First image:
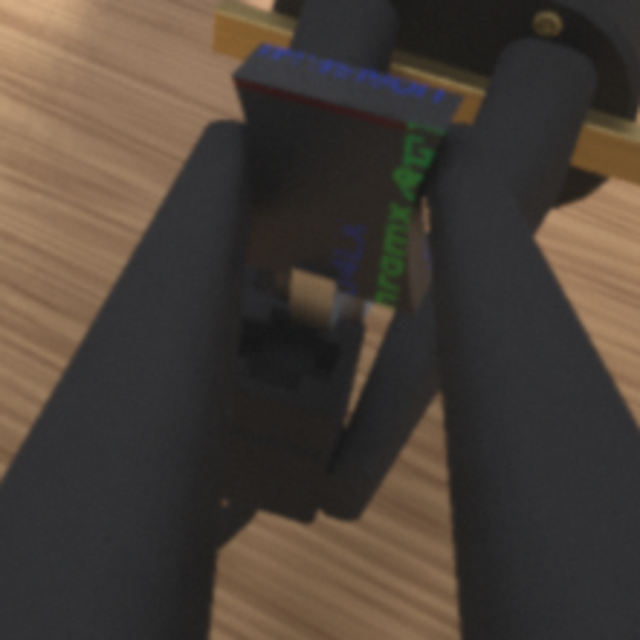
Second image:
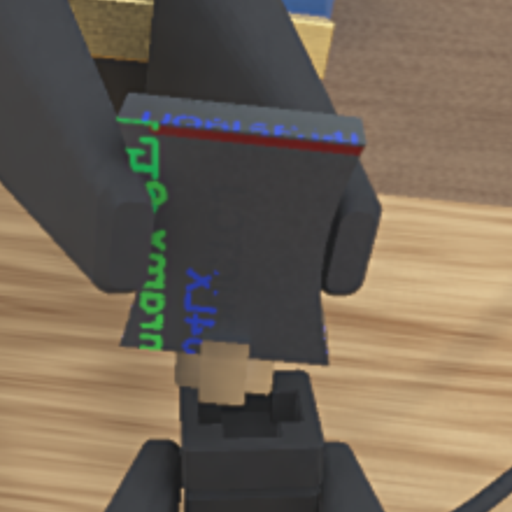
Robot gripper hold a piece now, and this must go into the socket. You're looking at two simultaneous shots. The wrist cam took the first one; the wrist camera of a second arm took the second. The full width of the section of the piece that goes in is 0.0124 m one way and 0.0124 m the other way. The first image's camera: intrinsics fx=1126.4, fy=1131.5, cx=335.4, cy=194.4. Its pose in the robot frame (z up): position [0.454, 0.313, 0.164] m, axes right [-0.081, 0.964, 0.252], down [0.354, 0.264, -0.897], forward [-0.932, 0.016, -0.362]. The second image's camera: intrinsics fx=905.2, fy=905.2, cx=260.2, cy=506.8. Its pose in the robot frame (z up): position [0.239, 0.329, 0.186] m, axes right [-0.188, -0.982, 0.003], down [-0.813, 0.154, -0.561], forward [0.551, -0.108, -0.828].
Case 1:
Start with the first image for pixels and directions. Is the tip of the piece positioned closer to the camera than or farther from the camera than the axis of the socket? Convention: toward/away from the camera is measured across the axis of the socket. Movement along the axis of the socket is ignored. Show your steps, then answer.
The first image: tip at (325, 300), socket at (285, 347)
The second image: tip at (223, 378), socket at (248, 406)
Let g be the gap along the axis, d the offset away from the first image's camera, and s the offset to the right in the first image
s ≈ 4.2 mm
In the first image it looks 7.0 mm out along the axis: 0.72 g + 0.69 d - 0.01 s = 7.0
In the second image it looks 3.5 mm out along the axis: 0.83 g - 0.55 d - 0.13 s = 3.5
Solving: g = 6.9 mm, d = 3.0 mm
=> farther
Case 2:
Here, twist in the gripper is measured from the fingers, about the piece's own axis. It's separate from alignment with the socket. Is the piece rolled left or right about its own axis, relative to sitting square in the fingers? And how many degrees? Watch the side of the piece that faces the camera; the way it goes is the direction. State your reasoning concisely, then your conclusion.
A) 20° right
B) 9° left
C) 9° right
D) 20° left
Across its tip, its midline runs from (284, 287) to (367, 313)
Square in the fingers, that would run from (281, 297) to (369, 303)
So it's rolled about 20° left
=> D
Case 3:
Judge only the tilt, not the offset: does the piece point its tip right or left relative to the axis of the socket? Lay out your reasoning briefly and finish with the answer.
Tip at (325, 300)
30 mm back along its center line: (346, 107)
If it were straight, that would be at (362, 110)
The difference has a component of 16.2 px left
At about 8.47 px/mm, that's 16.2 / 8.47 = 1.9 mm
Its tail end leans asin(1.9 / 30) = 4° that way, so its tip points right
=> right
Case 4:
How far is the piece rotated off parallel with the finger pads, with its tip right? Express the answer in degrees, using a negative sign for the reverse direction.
-5
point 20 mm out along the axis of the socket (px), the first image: (305, 231)
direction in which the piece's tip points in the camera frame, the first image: [-0.09, 0.81, 0.58]
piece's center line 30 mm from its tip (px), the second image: (241, 146)
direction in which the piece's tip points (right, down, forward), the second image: [-0.09, 0.76, 0.64]
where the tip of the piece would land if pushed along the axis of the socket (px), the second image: (223, 421)
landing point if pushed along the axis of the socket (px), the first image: (318, 337)
